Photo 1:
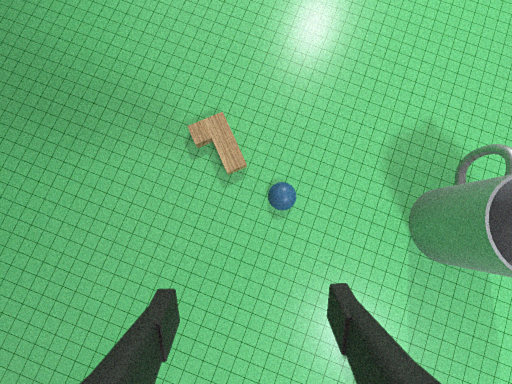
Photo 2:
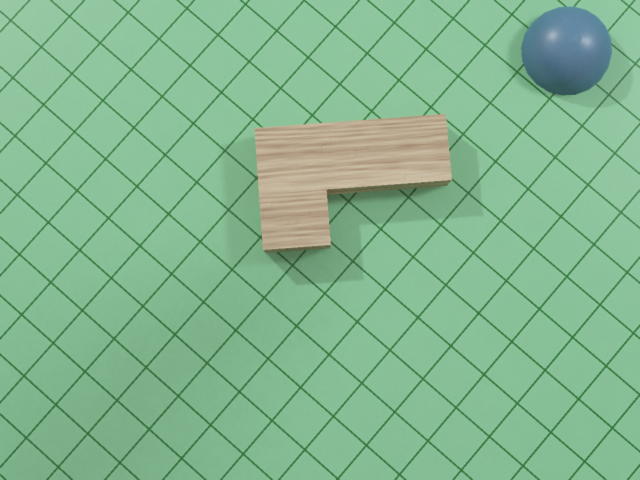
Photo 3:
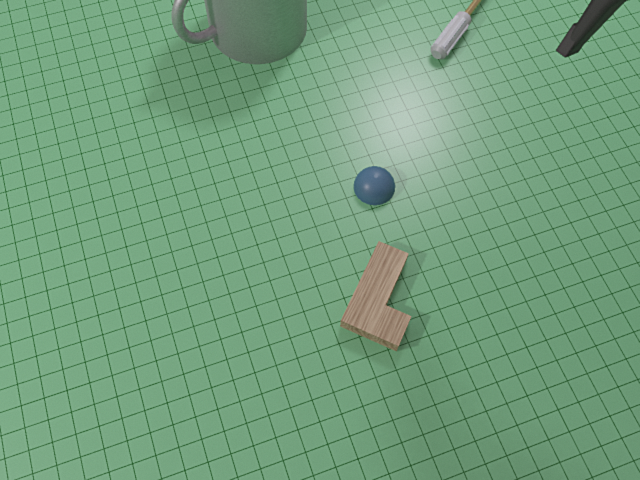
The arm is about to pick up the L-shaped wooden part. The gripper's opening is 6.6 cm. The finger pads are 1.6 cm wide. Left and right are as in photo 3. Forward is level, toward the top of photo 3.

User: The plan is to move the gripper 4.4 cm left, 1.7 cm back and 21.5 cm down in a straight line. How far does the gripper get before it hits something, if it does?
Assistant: About 18.0 cm
